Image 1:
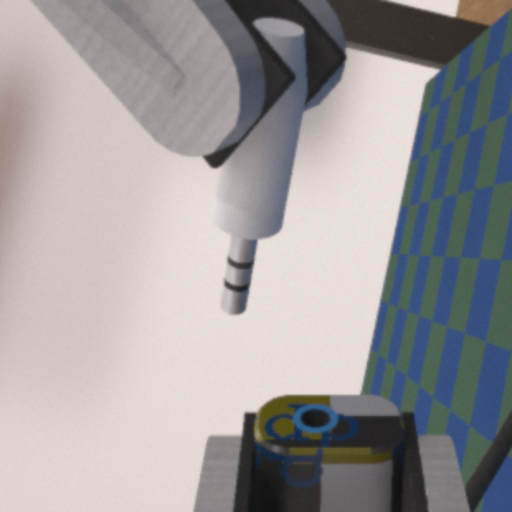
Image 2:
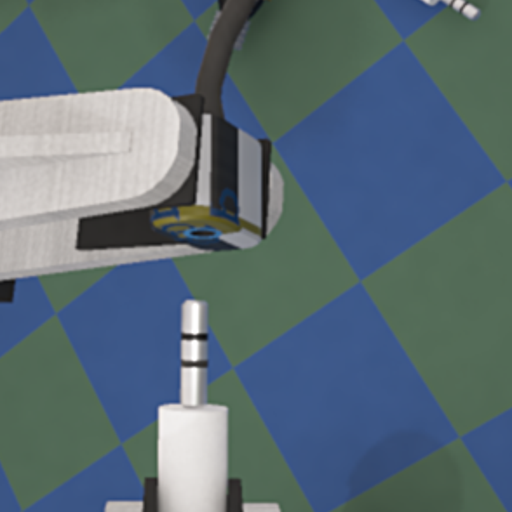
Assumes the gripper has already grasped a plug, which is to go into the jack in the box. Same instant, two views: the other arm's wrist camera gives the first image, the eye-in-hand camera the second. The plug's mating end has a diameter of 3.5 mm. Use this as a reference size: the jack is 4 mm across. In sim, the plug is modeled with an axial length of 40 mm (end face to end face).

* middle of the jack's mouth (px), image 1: x=315, y=418
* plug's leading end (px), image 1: x=232, y=309
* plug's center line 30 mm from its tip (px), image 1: x=266, y=104
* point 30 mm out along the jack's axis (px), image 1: x=315, y=207
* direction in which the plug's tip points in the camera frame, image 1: [-0.17, 0.89, 0.42]
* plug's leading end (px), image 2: x=195, y=300
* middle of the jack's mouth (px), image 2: x=202, y=233
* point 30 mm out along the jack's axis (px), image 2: x=200, y=440
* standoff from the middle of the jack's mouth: 13 mm
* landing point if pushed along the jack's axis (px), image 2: x=196, y=209
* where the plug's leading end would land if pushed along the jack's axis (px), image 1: x=235, y=392
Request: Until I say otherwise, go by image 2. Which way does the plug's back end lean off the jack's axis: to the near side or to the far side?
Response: far side
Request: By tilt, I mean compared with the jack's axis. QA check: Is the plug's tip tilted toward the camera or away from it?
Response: The tip is tilted 11.6° toward the camera.
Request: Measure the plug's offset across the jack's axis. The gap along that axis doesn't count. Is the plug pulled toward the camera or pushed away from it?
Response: pulled
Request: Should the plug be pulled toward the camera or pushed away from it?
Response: pushed
